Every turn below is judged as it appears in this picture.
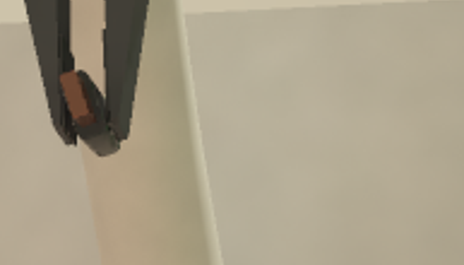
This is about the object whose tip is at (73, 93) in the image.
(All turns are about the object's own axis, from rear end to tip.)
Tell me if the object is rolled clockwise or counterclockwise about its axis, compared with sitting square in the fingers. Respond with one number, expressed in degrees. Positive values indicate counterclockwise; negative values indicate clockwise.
15
